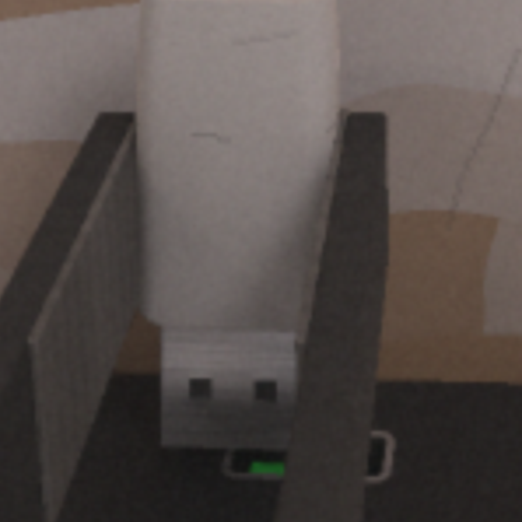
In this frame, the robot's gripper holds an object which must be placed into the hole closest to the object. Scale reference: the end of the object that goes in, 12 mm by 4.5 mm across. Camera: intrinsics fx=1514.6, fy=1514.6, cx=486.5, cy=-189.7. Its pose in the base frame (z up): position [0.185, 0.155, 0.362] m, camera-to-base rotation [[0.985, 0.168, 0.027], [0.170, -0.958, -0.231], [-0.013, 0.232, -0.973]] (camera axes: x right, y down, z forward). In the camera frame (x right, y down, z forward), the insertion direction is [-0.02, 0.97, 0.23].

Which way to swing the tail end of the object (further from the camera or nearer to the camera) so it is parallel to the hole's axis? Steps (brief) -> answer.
If it were straight, the object would be seen about 54° from end-on
It's seen about 56° from end-on
Its tail end leans 56 - 54 = 2° further from the camera, so its tip points nearer to the camera
Answer: nearer
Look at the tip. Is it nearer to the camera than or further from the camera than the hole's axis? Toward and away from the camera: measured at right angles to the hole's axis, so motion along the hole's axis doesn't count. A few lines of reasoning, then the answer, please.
Tip at (236, 434), hole at (309, 454)
Gap along the axis ≈ 1.4 mm
Pushed straight in, it lands at (236, 448)
Its miss has a component of 11.2 px further from the camera
Scale that way ≈ 7.58 px/mm
Offset = 11.2 / 7.58 = 1.5 mm
Answer: further
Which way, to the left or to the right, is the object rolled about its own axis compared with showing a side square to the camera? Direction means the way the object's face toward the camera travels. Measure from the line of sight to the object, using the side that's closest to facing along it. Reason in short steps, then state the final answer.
Across its tip, its midline runs from (165, 432) to (307, 436)
Square to the camera, that would run from (164, 438) to (308, 430)
So it's rolled about 8° to the left
Answer: left
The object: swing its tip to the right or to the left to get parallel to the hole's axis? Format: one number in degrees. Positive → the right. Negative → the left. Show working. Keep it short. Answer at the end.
Tip at (236, 434)
30 mm back along its center line: (238, 100)
If it were straight, that would be at (229, 105)
The difference has a component of 8.8 px to the right
At about 12.66 px/mm, that's 8.8 / 12.66 = 0.7 mm
Its tail end leans asin(0.7 / 30) = 1° that way, so its tip points to the left
Answer: 1
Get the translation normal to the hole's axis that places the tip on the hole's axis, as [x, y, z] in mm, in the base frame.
[6.1, 0.9, 0.5]
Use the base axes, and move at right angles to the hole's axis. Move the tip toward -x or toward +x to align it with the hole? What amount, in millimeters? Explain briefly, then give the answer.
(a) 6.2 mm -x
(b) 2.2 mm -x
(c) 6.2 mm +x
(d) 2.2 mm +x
Move to the right ≈ 6.1 mm, along [0.98, 0.15, -0.16]
Move further from the camera ≈ -1.5 mm, along [-0.16, -0.02, -0.99]
x: 6.1 × 0.98 + -1.5 × -0.16 = 6.2 mm
Answer: c
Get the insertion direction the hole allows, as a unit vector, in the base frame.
[0.15, -0.99, 0.00]
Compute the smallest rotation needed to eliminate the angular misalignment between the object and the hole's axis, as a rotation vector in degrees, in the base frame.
[2, 0, 1]
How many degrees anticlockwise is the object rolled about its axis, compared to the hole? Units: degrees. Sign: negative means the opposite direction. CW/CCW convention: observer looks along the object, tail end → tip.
1
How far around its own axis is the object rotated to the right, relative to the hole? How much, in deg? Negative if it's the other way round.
1
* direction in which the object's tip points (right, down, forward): [-0.04, 0.98, 0.20]
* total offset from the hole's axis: 6.2 mm
